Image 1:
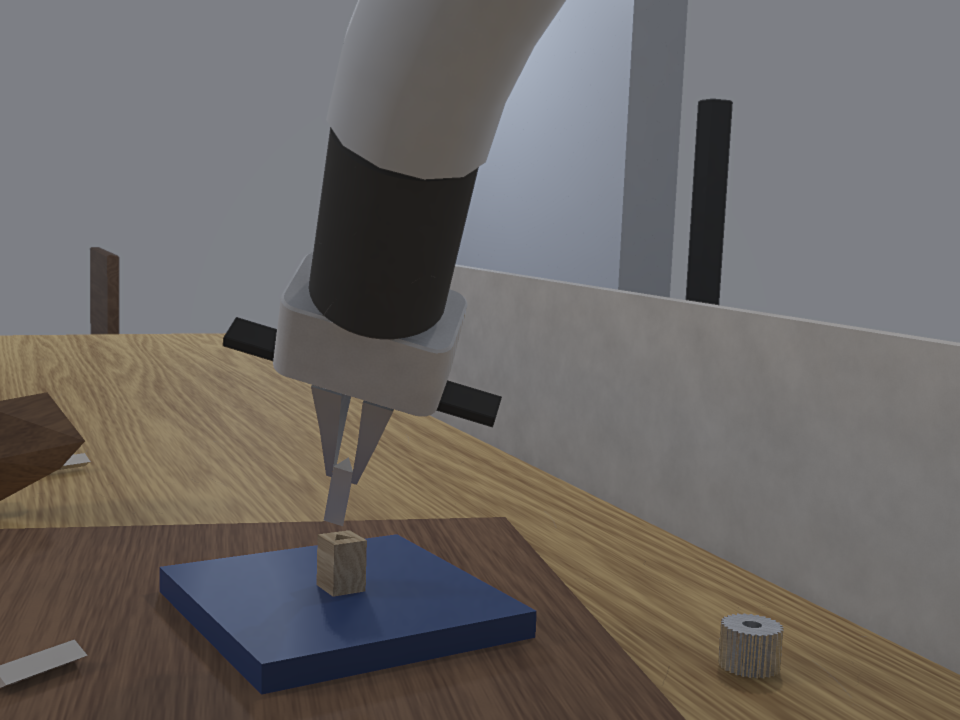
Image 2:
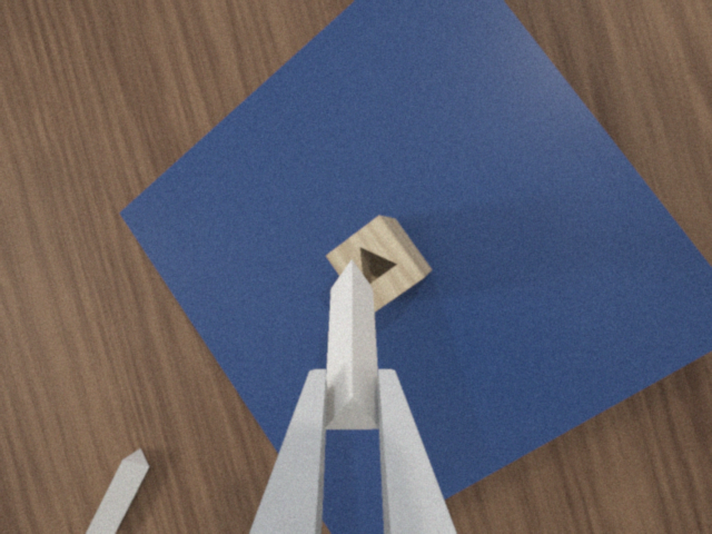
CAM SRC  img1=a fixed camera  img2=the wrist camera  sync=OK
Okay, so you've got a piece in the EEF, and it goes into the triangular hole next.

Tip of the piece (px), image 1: (335, 519)
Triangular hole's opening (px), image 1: (342, 537)
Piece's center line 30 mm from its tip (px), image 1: (342, 477)
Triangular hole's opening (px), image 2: (373, 266)
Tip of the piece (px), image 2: (352, 279)
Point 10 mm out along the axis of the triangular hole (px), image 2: (365, 269)
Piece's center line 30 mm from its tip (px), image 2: (352, 379)
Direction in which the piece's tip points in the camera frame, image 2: [-0.01, -0.59, 0.81]
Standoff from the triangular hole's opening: 9.6 mm
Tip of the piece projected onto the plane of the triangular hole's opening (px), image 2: (361, 275)
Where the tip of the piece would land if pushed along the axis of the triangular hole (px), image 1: (334, 538)
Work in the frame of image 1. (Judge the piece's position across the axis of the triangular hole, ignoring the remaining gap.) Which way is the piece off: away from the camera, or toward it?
toward
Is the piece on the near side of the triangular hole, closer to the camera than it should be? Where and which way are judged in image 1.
Yes
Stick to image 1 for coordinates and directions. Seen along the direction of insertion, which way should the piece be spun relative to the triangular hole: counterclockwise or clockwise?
It should be spun counterclockwise.
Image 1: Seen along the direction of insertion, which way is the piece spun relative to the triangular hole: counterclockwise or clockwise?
It's spun clockwise.
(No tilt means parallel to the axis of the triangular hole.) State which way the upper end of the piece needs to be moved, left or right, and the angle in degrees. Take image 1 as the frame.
Left, 6.2 degrees
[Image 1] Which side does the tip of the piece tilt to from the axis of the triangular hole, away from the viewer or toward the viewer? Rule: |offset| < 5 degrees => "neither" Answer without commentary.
Away
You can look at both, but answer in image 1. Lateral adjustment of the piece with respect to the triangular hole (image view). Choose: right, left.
Right
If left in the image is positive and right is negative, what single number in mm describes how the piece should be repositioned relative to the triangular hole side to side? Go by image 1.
-3.6 mm
